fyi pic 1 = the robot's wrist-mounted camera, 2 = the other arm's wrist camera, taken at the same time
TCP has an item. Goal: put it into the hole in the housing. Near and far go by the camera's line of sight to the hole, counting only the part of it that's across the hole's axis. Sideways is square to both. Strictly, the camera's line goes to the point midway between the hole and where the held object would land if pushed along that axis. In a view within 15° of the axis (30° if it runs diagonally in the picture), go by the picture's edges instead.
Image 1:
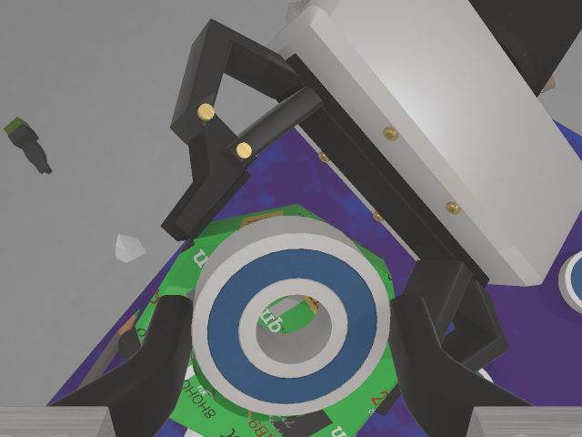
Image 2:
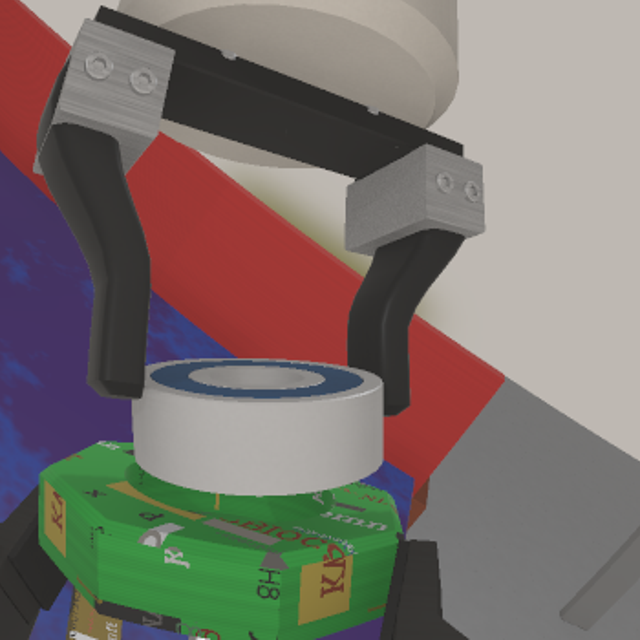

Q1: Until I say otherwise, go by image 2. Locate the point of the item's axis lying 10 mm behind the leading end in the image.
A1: (257, 401)
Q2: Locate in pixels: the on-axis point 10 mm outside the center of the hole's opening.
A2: (233, 442)
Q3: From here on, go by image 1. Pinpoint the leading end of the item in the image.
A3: (285, 302)
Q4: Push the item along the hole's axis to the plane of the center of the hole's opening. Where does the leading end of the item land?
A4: (286, 281)
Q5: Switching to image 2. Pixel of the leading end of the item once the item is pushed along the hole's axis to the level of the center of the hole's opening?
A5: (253, 521)
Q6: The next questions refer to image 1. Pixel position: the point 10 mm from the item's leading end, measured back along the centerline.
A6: (291, 320)
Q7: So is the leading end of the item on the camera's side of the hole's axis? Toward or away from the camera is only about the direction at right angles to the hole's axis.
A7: Yes
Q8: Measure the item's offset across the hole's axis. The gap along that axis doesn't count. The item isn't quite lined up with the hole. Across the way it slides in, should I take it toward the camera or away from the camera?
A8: away
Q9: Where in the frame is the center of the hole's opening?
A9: (270, 353)
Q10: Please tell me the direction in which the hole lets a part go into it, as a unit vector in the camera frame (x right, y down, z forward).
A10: [0.00, -0.27, 0.96]
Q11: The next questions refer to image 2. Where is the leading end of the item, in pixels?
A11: (258, 453)
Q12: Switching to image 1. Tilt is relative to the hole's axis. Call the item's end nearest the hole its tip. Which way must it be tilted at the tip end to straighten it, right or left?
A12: right
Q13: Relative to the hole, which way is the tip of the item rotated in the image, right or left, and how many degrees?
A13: Left, 8 degrees
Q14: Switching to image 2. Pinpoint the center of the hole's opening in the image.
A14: (230, 485)
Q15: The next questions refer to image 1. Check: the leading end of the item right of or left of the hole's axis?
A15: Right
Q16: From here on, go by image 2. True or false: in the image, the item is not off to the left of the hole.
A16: True
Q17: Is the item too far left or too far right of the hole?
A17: right
